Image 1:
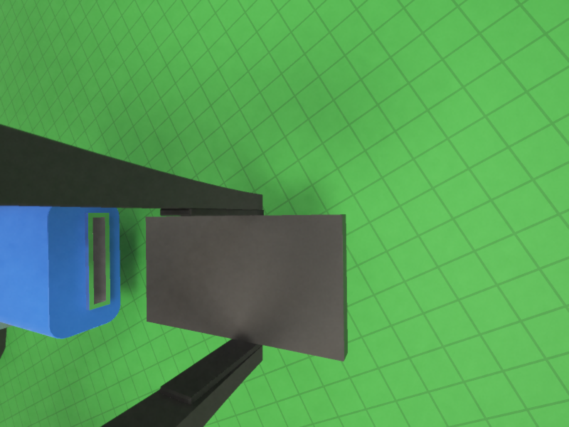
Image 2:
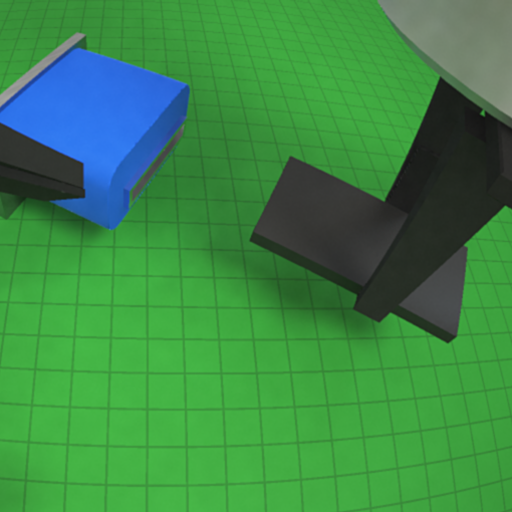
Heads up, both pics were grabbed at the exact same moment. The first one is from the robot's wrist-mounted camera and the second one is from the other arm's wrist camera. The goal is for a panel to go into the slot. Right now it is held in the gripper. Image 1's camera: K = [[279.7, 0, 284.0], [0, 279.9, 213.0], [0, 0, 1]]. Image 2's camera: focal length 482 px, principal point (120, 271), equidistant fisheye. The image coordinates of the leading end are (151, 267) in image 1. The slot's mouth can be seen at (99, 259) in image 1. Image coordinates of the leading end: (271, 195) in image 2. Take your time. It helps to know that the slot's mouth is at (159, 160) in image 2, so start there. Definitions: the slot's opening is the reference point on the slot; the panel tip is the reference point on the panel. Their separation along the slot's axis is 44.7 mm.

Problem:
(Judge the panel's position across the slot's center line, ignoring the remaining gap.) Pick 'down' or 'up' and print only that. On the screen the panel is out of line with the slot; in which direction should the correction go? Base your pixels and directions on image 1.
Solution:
up
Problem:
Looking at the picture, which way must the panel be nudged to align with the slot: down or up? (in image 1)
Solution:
Up
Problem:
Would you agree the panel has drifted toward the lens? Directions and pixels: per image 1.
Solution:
Yes
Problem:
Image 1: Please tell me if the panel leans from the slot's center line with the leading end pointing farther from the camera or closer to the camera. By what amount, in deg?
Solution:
0 degrees
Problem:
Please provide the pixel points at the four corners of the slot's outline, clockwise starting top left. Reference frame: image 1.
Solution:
(92, 217), (105, 217), (106, 300), (93, 304)
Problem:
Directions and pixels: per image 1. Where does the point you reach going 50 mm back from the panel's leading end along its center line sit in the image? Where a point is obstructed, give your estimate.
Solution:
(256, 277)
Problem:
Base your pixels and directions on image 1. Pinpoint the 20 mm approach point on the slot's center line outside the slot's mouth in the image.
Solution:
(126, 262)
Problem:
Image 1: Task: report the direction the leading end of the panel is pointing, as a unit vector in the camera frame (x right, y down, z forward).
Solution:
[-0.91, 0.01, 0.41]
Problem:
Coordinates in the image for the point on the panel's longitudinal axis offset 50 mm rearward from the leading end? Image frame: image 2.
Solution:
(393, 256)
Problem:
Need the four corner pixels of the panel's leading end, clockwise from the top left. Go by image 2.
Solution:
(290, 155), (286, 165), (248, 241), (252, 231)
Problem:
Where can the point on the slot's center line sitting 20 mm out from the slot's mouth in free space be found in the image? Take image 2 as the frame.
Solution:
(206, 180)
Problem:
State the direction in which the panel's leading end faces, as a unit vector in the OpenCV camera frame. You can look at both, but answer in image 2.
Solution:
[-0.86, -0.44, 0.25]
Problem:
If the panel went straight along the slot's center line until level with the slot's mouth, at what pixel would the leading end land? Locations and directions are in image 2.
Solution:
(161, 147)
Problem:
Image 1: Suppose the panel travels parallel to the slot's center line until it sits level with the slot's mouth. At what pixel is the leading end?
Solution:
(84, 261)
